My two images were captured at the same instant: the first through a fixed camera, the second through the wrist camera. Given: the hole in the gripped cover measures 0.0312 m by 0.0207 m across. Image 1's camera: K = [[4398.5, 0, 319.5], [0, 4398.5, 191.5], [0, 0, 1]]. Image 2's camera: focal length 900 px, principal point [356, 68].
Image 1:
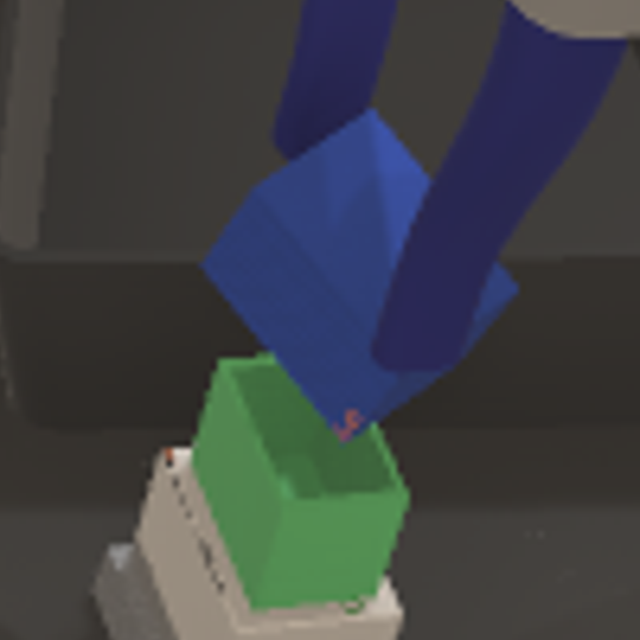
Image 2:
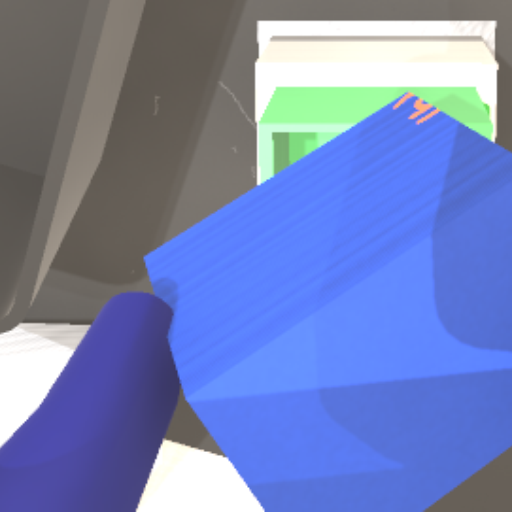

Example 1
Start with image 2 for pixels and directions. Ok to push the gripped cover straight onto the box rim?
No. Tilt the gripped cover's tail end 21.1° left, pivoting on its leading end. Twist it 27.2° clockwise, as seen from its tail end. Shift the gripped cover 5 mm right. Then slide it straight on.
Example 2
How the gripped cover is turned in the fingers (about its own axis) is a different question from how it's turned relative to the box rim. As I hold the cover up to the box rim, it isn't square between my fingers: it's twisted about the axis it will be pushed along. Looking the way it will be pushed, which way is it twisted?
Counterclockwise
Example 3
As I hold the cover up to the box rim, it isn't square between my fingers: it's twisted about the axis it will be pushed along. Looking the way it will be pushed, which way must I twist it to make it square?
Clockwise
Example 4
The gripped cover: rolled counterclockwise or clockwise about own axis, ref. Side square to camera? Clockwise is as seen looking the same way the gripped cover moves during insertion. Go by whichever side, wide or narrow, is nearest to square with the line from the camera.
clockwise
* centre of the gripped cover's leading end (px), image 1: [328, 316]
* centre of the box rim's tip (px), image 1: [313, 428]
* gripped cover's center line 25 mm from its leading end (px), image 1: [382, 245]
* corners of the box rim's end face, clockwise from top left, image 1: [218, 360], [342, 349], [409, 497], [283, 511]
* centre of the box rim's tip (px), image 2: [375, 196]
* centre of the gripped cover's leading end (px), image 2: [326, 251]
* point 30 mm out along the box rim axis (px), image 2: [373, 299]
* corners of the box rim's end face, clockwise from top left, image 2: [258, 123], [492, 124], [488, 268], [262, 266]
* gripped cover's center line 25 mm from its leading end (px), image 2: [414, 364]
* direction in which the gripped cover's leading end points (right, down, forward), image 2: [-0.34, -0.21, 0.92]
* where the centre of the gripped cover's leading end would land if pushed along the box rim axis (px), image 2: [334, 196]
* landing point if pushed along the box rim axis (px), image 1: [302, 402]
